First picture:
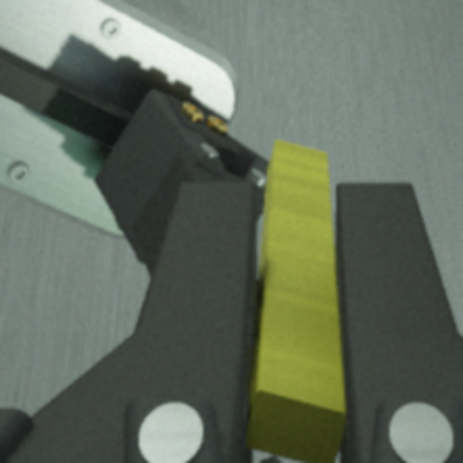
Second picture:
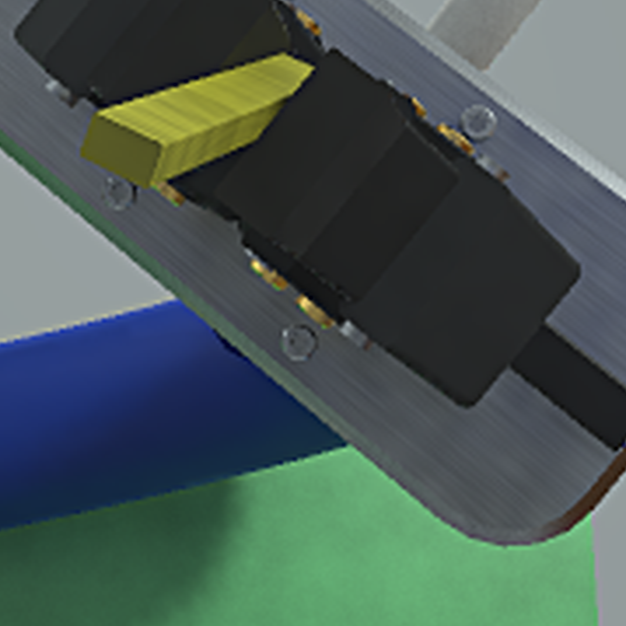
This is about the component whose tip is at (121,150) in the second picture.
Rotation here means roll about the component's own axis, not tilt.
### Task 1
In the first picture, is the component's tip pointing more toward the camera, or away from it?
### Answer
away

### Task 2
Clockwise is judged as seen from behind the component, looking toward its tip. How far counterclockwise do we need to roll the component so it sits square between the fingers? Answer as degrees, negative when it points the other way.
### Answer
14

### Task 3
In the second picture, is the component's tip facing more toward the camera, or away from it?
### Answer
toward
